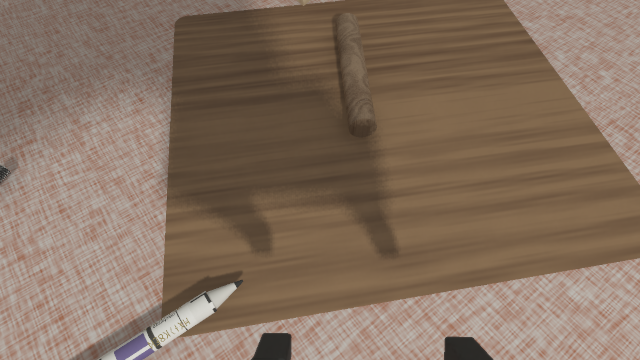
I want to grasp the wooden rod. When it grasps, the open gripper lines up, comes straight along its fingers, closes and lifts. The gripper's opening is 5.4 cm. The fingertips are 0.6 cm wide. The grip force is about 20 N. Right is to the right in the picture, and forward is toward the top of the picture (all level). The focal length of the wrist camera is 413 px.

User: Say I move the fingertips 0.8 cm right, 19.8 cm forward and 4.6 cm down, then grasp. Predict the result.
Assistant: It's held firmly, and lifts cleanly.

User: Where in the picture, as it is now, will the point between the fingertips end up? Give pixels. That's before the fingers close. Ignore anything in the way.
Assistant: (354, 72)

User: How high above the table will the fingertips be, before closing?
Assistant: 0.8 cm

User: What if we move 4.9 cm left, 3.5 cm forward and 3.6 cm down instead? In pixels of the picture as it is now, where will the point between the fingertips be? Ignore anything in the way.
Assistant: (252, 288)
